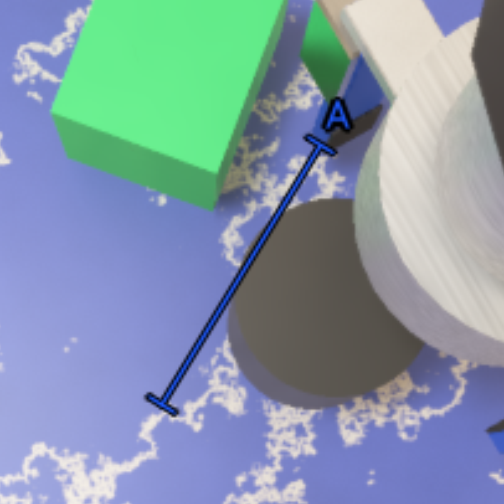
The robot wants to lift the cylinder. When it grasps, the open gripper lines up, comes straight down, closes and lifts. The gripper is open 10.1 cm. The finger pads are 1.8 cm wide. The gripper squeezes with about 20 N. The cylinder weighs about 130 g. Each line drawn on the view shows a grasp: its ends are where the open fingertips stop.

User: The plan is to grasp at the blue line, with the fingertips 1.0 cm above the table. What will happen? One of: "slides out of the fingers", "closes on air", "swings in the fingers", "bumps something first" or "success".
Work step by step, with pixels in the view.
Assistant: Open fingertips: [161, 404] and [320, 145]
Way in: clear.
The fingers overlap it by 4.5 cm from their tips.
They meet a corner or a slope.
That's too steep for friction to hold.
Answer: slides out of the fingers
